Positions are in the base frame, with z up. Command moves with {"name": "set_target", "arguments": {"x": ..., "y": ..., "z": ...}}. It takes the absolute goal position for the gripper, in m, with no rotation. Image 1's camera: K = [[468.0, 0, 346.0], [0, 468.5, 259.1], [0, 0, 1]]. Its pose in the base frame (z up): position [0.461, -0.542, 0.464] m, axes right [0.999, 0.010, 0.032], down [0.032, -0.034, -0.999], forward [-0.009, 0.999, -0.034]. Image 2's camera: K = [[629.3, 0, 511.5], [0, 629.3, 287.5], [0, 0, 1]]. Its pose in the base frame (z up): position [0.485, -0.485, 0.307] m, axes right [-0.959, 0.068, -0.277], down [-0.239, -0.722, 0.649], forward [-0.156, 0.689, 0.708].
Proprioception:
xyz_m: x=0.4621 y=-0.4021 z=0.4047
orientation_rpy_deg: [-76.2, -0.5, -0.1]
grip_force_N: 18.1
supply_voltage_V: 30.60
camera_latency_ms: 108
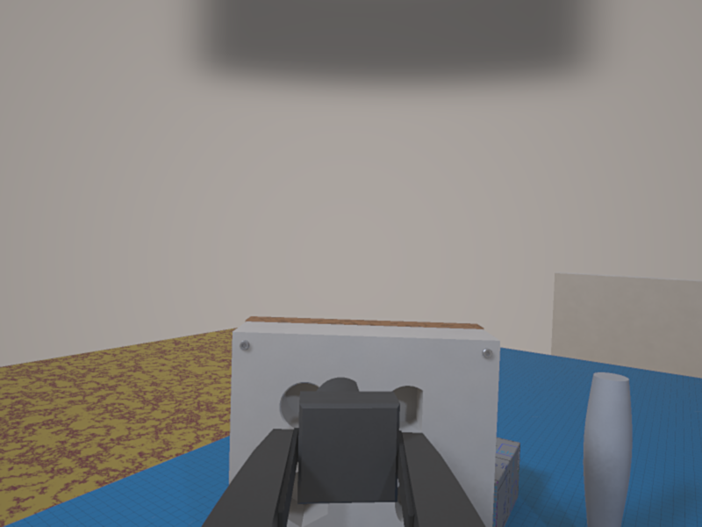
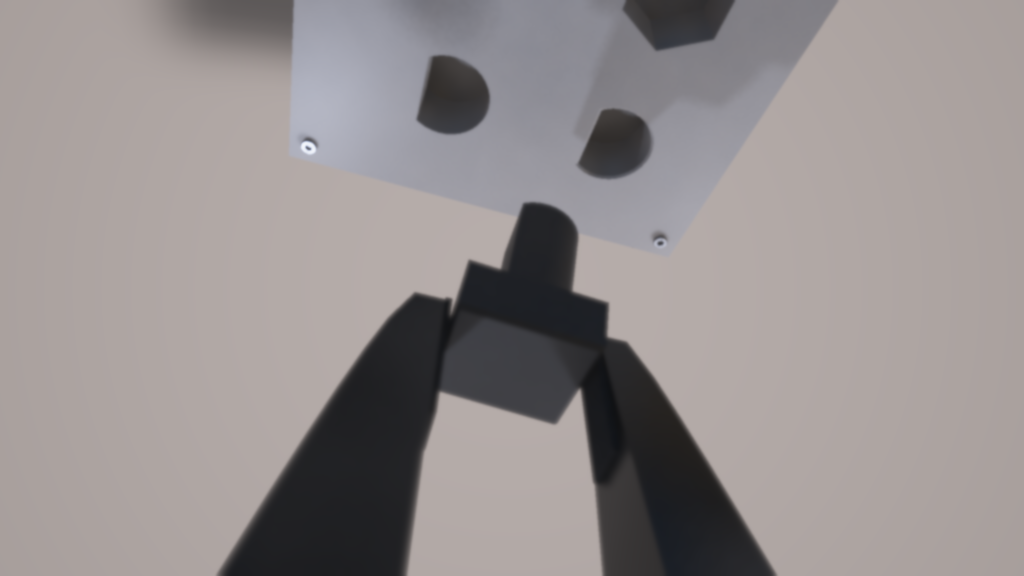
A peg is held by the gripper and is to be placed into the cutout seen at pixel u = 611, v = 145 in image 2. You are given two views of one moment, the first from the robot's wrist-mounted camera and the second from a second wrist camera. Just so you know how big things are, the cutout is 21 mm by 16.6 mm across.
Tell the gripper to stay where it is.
{"name": "set_target", "arguments": {"x": 0.4621, "y": -0.4021, "z": 0.4047}}
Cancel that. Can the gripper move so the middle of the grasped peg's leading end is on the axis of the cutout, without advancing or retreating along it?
{"name": "set_target", "arguments": {"x": 0.4465, "y": -0.4021, "z": 0.3927}}
